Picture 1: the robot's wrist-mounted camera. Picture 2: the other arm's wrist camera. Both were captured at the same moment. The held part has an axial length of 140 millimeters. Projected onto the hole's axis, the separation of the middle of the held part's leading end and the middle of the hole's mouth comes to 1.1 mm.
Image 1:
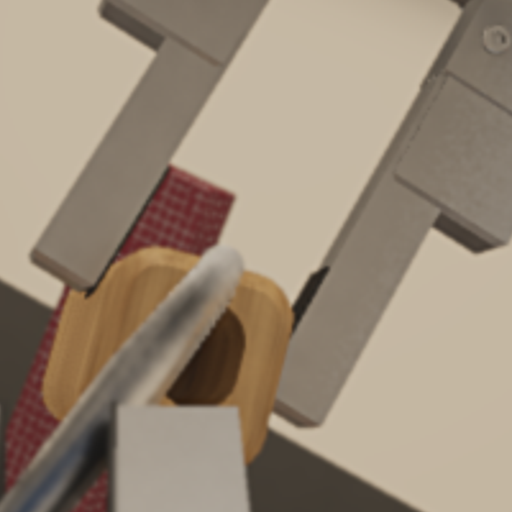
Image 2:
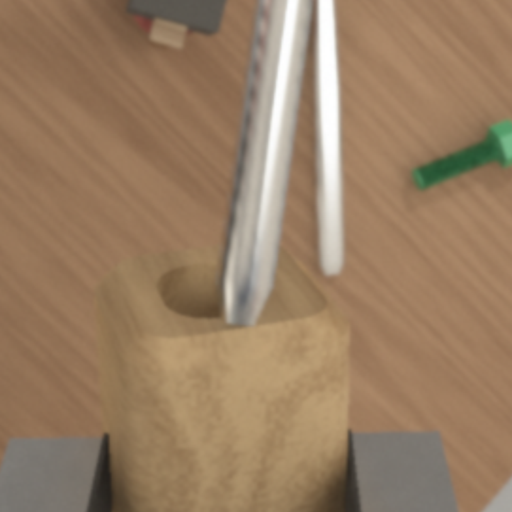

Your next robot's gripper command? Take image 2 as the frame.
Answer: Tilt the held part's back end 9.3° left and 22.5° closer to the camera, pivoting on its leading end. Turn it 9.3° counterclockwise, as seen from its back end. Shift the held part 2.9 mm left and 10.4 mm farther from the camera. Then guide it straight in.

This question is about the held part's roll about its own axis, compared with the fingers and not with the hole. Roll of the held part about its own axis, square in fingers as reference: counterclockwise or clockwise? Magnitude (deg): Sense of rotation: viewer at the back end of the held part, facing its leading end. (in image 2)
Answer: clockwise, 22.0°

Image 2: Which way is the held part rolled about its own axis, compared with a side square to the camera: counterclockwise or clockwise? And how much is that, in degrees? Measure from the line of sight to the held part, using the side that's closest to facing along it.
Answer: counterclockwise, 8.2°
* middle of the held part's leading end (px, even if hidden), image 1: (222, 271)
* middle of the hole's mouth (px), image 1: (201, 355)
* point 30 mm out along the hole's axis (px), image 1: (245, 355)
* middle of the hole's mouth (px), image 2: (209, 289)
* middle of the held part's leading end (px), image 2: (238, 322)
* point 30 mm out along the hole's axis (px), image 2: (202, 12)
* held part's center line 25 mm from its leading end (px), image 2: (273, 73)
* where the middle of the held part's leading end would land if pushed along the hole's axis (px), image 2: (238, 333)
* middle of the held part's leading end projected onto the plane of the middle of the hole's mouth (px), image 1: (221, 272)
